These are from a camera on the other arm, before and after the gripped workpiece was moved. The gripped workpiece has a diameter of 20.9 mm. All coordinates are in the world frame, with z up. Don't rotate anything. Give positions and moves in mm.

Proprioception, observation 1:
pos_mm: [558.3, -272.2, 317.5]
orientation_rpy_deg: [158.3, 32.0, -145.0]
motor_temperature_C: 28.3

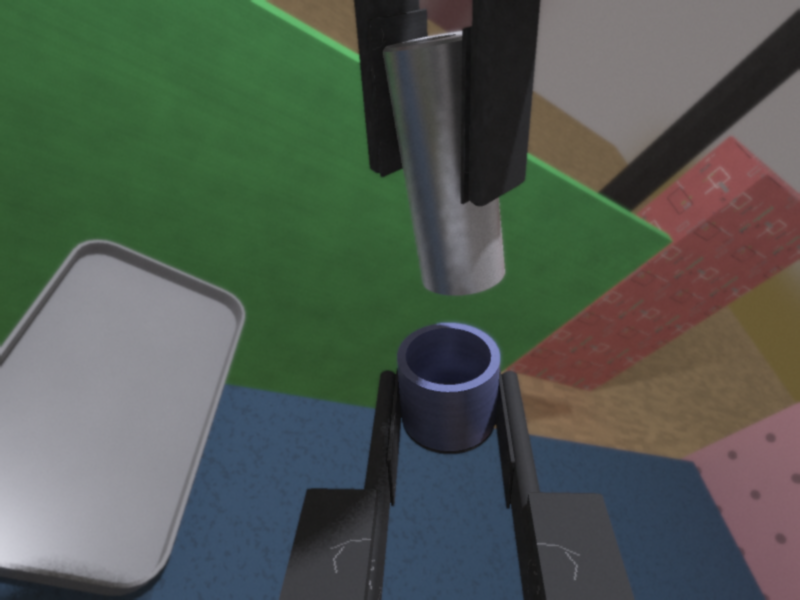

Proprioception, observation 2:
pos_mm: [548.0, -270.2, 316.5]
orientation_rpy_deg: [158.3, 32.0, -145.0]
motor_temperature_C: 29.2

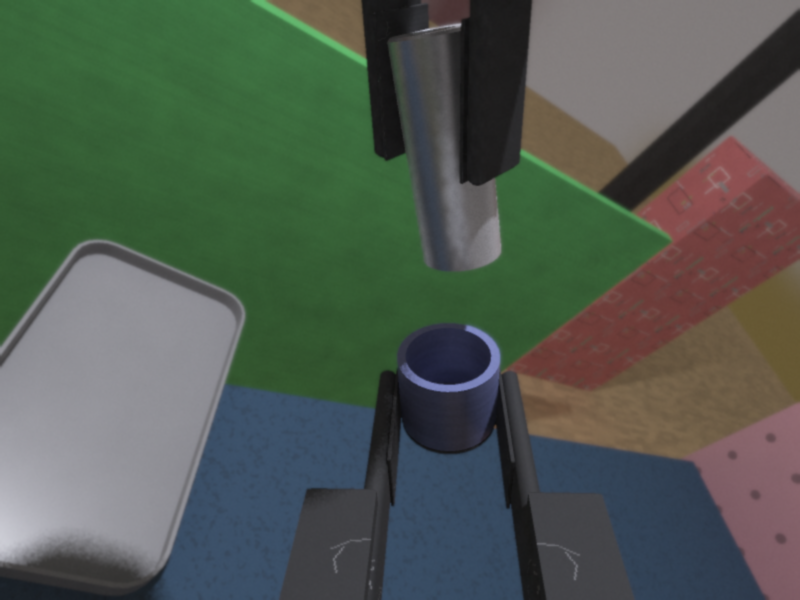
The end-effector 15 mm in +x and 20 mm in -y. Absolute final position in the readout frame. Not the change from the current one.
[563.0, -290.2, 316.5]

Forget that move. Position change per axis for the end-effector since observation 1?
[-10.3, 2.0, -1.0]
